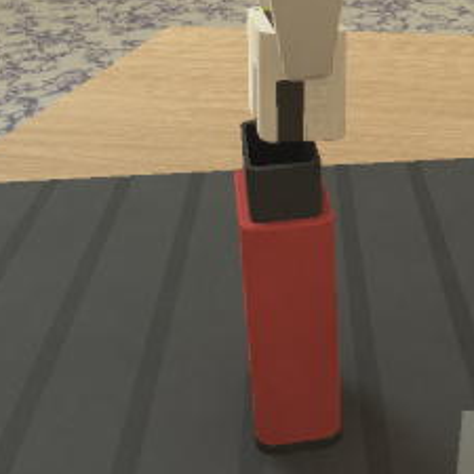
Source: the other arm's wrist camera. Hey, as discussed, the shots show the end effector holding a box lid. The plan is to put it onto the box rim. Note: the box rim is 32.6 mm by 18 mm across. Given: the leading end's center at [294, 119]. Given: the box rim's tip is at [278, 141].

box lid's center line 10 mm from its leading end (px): [294, 82]
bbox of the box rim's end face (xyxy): [240, 115, 322, 171]
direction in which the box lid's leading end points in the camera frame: [-0.02, 0.97, 0.26]
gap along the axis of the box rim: 2 mm
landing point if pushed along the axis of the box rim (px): [295, 125]
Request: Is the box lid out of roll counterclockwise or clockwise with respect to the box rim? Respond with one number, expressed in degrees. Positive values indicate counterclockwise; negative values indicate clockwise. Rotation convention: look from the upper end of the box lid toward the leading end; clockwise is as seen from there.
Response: +2
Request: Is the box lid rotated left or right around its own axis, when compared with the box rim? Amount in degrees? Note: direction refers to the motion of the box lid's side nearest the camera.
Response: 2° right
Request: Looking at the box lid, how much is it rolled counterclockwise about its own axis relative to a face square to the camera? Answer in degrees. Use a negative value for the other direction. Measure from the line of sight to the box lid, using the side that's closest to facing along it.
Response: +8
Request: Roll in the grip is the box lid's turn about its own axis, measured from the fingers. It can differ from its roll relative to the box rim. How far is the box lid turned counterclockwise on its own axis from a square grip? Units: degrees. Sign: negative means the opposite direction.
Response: 0
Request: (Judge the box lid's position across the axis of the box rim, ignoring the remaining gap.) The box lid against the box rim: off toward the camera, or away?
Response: away
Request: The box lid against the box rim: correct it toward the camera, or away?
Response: toward the camera
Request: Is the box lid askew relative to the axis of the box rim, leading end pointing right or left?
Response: left
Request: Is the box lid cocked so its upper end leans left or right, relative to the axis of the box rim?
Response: right
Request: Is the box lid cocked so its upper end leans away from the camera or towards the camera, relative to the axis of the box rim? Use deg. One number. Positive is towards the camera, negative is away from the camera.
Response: -3
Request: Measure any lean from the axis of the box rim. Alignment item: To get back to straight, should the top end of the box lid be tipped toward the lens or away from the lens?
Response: The top end should be tipped 3° toward the lens.
